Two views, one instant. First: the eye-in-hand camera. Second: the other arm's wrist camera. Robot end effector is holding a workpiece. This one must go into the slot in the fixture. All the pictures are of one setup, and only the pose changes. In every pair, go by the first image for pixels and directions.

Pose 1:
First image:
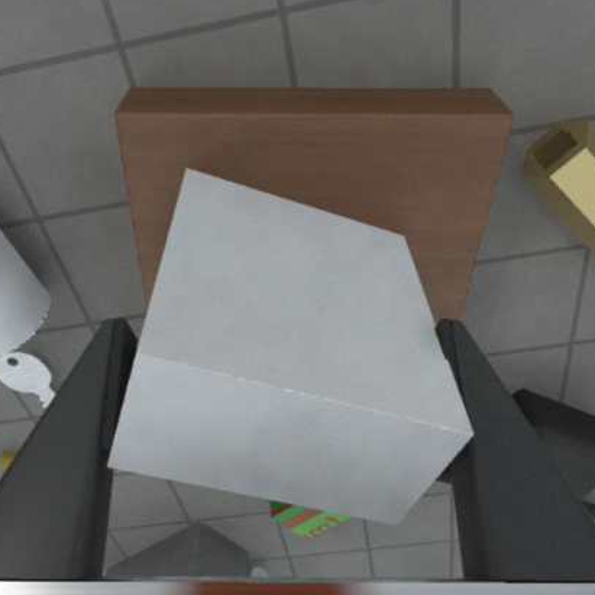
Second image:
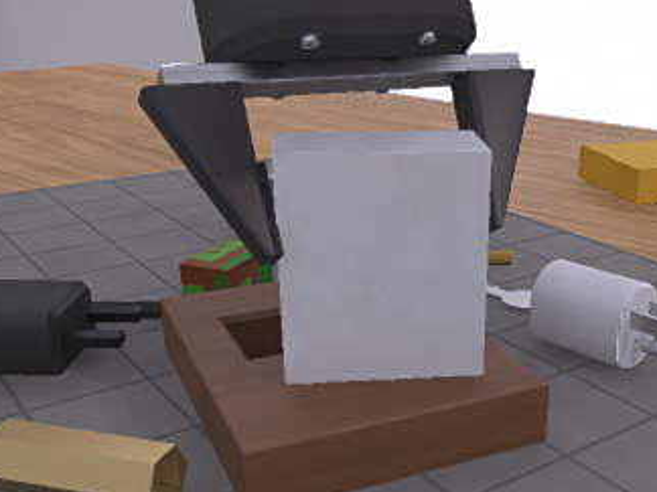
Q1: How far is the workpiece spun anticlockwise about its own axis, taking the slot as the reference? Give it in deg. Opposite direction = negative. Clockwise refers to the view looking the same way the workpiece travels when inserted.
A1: -19
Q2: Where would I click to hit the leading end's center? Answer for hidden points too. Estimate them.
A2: (280, 250)
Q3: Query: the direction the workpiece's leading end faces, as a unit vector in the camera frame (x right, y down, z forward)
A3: [0.00, -0.63, 0.77]

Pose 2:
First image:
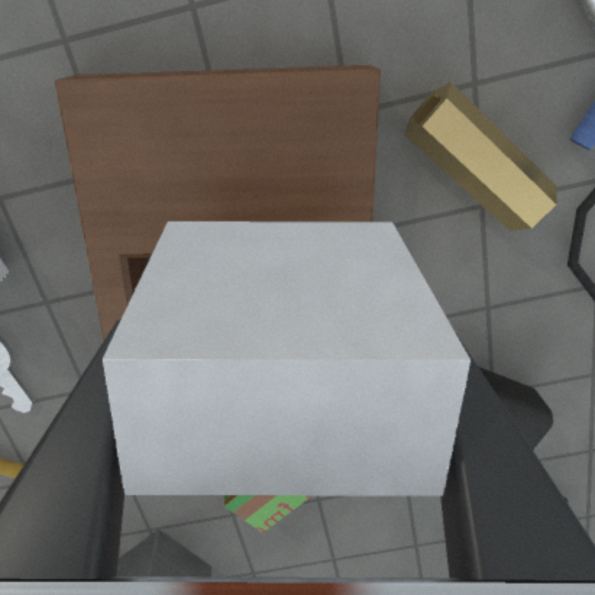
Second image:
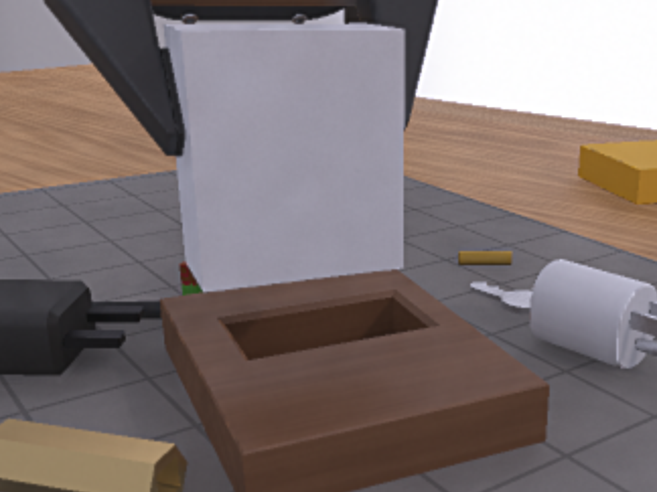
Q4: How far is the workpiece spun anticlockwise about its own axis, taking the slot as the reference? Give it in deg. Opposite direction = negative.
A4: -2
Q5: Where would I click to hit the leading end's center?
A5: (279, 273)
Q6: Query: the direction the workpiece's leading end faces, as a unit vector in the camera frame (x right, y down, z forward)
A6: [0.00, -0.49, 0.87]
